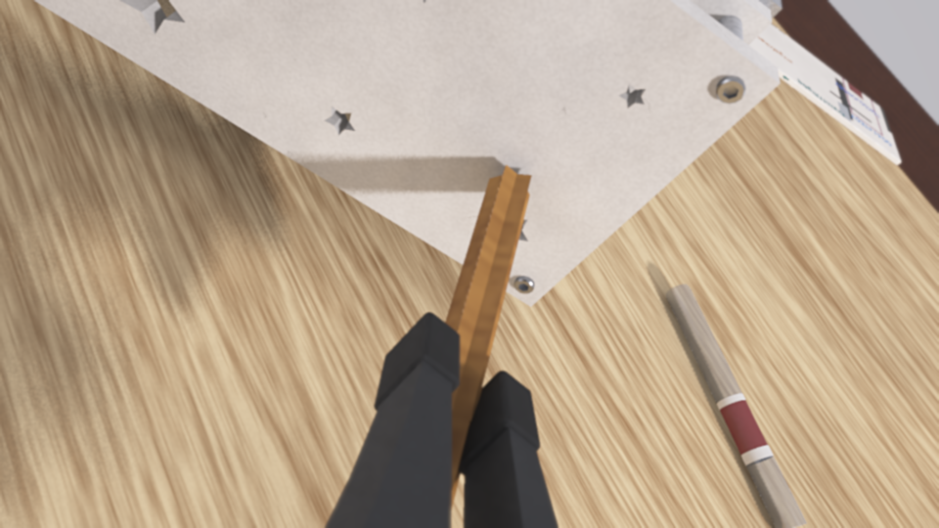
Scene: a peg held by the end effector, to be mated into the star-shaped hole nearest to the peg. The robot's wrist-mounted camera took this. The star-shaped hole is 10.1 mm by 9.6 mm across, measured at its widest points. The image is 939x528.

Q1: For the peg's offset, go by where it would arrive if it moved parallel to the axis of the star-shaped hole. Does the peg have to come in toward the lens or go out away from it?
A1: out
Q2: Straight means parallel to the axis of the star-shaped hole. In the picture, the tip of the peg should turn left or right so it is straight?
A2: right
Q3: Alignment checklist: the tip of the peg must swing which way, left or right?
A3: right
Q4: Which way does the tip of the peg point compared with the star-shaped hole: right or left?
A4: Left
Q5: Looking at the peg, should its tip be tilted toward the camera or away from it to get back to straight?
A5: away
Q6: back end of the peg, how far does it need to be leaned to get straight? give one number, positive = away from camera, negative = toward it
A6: -6.0°
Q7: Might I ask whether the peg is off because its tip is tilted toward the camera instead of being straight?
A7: Yes
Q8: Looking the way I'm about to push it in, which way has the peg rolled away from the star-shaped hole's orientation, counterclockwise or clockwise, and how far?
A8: Clockwise, 7.1°.
